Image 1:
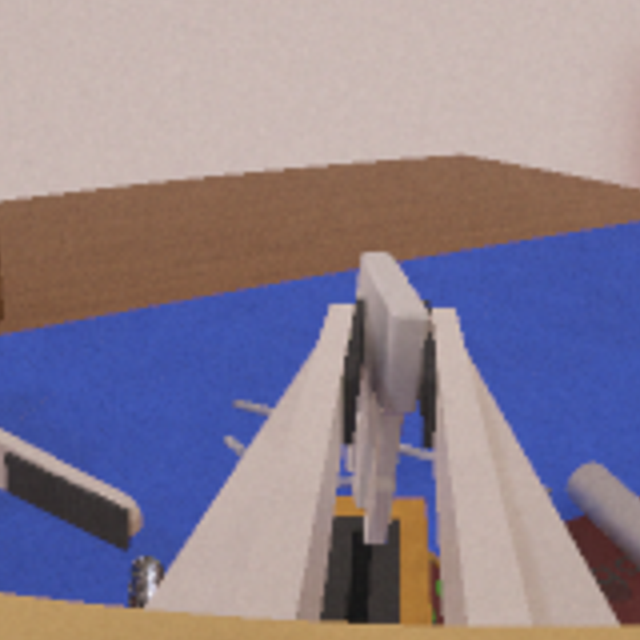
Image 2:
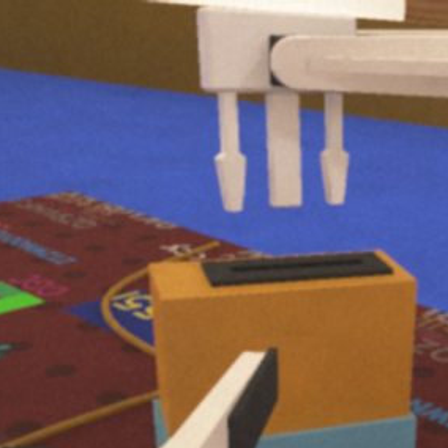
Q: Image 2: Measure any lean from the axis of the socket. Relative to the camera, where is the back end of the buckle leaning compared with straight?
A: Away from the camera
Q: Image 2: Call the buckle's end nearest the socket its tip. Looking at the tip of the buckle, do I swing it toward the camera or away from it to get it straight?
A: Away
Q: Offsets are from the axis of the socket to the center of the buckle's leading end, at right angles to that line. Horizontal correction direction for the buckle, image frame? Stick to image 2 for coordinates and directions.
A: right
